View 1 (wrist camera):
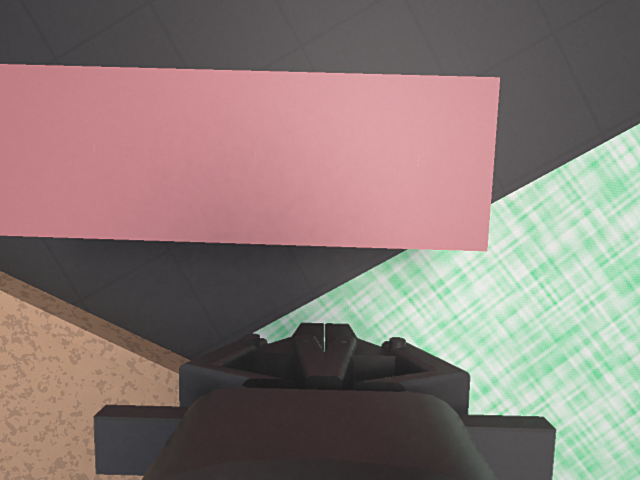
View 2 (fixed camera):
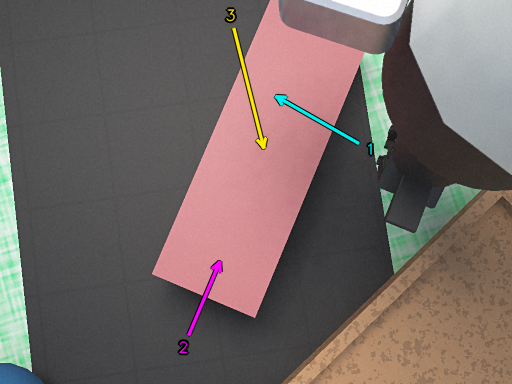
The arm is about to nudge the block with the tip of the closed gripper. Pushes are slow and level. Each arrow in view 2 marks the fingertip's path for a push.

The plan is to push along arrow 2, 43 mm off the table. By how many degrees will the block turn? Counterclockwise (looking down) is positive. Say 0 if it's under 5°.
0
